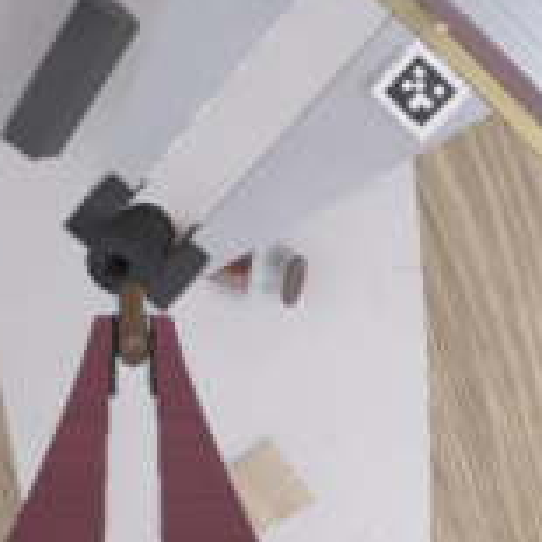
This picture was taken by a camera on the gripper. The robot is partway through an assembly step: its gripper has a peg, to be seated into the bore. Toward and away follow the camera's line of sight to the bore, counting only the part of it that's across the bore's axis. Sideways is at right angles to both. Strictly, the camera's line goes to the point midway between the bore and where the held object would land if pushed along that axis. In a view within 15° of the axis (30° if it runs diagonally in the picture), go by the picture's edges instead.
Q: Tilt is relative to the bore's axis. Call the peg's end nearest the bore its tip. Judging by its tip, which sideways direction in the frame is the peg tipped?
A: Left

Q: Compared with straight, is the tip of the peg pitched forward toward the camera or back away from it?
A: The tip is pitched back away from the camera.

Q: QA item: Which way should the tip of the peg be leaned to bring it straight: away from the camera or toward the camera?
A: The tip should be leaned 20° toward the camera.

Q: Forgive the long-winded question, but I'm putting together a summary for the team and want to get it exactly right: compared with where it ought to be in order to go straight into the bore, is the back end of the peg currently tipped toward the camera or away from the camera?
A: Toward

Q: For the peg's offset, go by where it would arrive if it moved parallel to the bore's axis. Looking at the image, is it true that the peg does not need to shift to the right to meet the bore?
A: Yes
